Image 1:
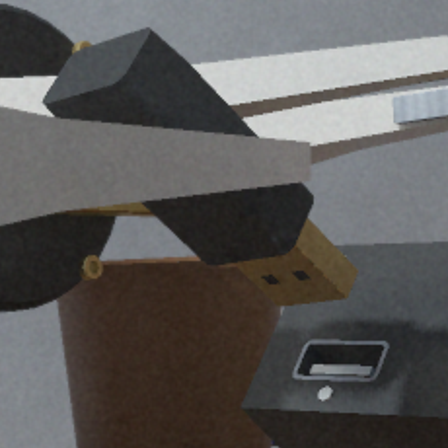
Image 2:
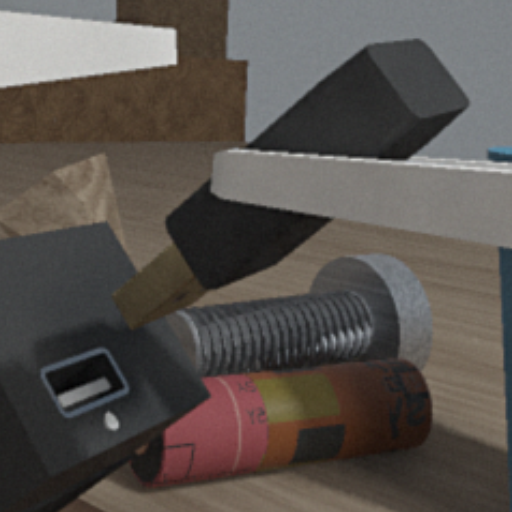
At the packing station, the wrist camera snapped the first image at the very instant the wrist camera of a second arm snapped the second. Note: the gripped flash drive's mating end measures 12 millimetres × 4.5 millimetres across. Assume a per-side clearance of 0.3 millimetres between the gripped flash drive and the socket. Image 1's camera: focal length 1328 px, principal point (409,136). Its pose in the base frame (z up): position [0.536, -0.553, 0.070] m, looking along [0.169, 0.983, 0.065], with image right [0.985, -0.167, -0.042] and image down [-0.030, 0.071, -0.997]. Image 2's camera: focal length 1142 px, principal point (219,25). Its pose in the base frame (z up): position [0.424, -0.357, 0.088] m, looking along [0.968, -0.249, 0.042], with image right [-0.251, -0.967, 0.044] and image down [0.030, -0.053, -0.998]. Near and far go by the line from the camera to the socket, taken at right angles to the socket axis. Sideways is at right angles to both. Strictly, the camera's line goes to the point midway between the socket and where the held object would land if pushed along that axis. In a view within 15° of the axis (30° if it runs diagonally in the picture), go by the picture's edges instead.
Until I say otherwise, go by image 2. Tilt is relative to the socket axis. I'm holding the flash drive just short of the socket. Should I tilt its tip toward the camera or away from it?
Toward the camera.
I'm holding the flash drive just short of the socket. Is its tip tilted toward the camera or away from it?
Away from the camera.
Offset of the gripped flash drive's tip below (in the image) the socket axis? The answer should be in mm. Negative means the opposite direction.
-3
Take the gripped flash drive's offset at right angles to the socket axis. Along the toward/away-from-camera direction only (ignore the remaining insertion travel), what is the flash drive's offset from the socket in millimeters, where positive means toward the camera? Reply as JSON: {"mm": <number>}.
{"mm": -3}
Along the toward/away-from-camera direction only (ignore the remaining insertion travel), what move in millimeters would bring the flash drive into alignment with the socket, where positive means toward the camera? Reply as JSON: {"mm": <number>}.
{"mm": 3}
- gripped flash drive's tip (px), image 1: (318,289)
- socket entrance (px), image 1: (340,360)
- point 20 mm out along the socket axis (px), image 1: (264,270)
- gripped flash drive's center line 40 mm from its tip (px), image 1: (109,79)
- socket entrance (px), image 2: (86,381)
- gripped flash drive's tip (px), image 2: (152,300)
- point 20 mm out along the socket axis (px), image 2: (210,286)
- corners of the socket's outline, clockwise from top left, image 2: (42,373), (105,351), (126,388), (65,414)
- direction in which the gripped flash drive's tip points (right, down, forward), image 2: [-0.64, 0.62, 0.45]
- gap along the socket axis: 12 mm
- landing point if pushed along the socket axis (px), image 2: (83,354)
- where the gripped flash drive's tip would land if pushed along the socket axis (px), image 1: (360,341)
